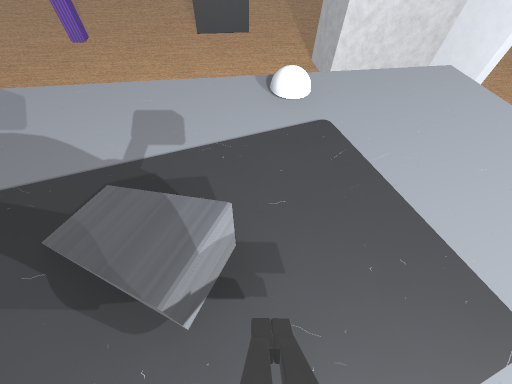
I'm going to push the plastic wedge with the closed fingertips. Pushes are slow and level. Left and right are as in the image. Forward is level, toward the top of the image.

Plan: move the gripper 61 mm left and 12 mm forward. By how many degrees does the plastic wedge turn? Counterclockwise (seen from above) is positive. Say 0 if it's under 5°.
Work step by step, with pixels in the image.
The push goes from (270, 324) to (148, 297).
In the image, it goes mostly left.
The center of mass is at (153, 244).
The push's line passes below the center of mass.
Pushing left, below the center of mass, turns it clockwise.
Answer: -22
